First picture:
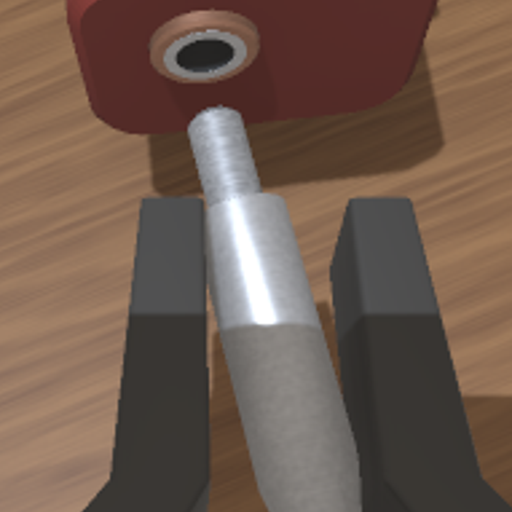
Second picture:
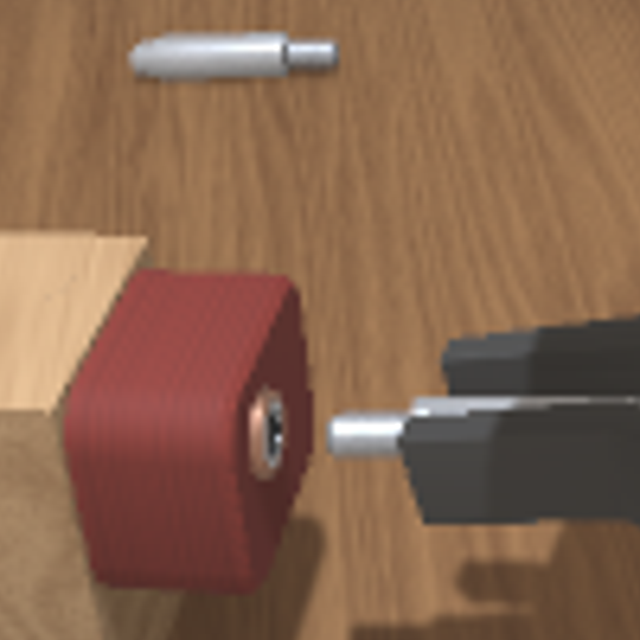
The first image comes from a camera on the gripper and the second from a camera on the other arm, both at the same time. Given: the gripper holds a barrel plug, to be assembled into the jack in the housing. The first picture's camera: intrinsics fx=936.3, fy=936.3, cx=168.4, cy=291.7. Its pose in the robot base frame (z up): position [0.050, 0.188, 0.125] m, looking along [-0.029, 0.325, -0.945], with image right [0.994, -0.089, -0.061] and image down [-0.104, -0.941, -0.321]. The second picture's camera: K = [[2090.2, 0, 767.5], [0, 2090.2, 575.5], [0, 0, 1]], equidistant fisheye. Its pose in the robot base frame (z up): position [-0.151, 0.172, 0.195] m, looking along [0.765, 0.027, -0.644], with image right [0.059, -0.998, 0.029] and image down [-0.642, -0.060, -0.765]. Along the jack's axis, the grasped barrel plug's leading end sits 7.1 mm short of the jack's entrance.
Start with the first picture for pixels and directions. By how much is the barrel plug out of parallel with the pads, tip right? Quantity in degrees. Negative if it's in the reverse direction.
-12.7
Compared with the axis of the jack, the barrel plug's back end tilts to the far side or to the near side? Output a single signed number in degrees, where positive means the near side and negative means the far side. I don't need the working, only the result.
-1.4
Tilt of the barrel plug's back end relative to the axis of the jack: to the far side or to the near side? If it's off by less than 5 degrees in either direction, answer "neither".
neither
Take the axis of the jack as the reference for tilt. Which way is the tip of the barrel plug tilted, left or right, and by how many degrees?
Left, 7.5 degrees
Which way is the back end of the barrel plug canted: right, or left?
It's canted right.
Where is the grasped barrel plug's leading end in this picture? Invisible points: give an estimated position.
x=212, y=116
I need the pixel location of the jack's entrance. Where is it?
x=205, y=55
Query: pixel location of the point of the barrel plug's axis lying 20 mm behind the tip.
x=262, y=301
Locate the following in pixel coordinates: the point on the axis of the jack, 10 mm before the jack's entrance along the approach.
x=215, y=142
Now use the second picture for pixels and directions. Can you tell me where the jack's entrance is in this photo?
x=273, y=434
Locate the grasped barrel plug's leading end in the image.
x=328, y=436
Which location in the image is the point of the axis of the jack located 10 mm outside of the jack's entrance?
x=350, y=437
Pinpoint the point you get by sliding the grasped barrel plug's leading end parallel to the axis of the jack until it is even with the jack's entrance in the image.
x=273, y=433
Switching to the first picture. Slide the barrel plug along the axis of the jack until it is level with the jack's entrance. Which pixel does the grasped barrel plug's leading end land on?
x=205, y=55
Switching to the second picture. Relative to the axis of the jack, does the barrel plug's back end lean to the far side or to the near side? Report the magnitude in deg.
6.7 degrees to the far side
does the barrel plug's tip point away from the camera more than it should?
no
